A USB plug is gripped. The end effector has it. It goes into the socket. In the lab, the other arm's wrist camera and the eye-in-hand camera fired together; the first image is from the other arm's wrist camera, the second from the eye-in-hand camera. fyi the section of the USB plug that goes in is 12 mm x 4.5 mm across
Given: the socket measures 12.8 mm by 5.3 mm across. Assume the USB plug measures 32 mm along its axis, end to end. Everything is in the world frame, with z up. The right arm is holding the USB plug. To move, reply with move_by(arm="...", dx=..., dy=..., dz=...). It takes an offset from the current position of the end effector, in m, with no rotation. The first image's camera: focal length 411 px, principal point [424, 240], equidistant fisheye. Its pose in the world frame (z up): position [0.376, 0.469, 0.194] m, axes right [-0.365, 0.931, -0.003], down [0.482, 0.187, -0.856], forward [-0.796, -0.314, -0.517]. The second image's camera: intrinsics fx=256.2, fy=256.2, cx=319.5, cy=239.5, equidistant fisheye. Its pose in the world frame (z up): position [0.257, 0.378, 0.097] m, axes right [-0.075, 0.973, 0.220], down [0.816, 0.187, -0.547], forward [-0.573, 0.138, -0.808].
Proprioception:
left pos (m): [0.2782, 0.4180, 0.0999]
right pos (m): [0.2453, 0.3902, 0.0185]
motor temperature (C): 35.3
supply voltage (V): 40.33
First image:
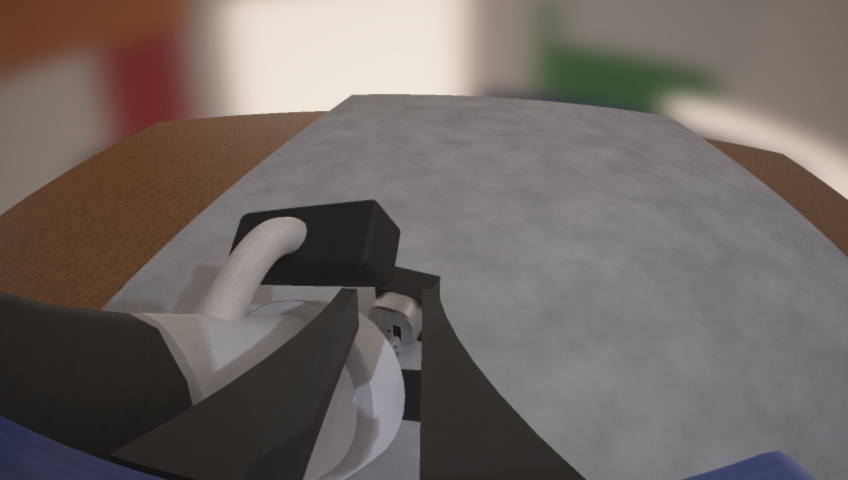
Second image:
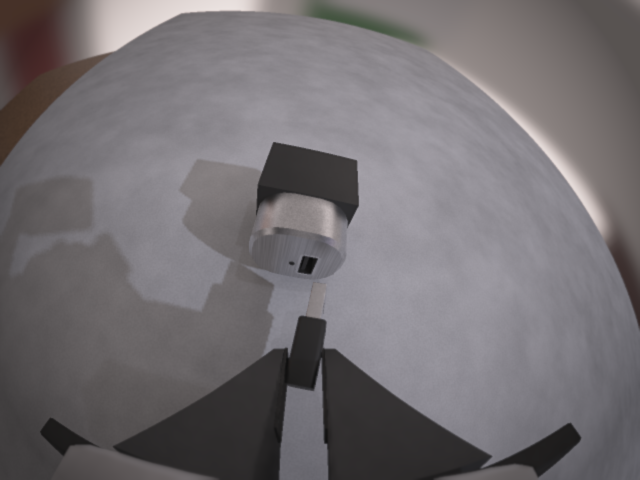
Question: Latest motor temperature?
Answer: 35.3 C
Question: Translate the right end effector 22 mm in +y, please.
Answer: move_by(arm="right", dx=0.0000, dy=0.0220, dz=0.0000)
